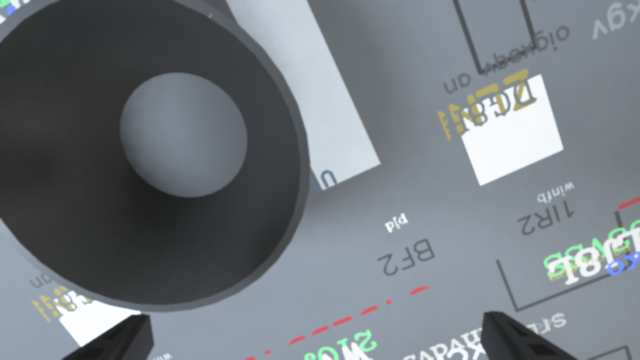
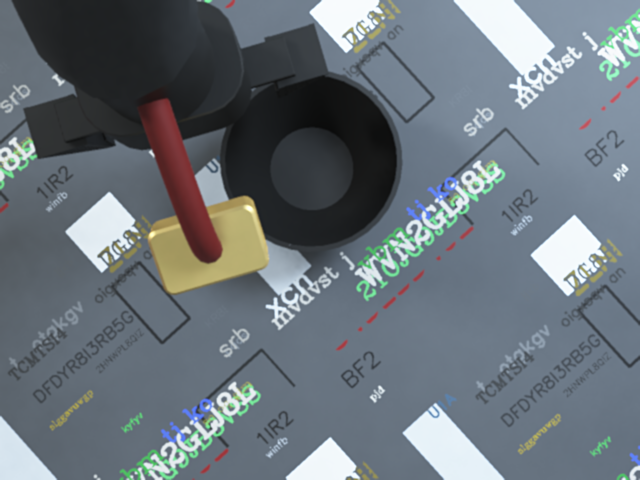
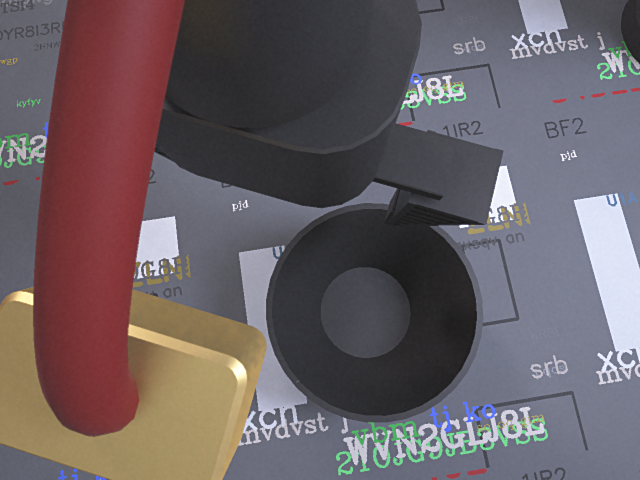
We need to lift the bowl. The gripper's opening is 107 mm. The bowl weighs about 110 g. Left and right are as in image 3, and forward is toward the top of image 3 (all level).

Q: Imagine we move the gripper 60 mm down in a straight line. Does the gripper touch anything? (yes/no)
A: yes
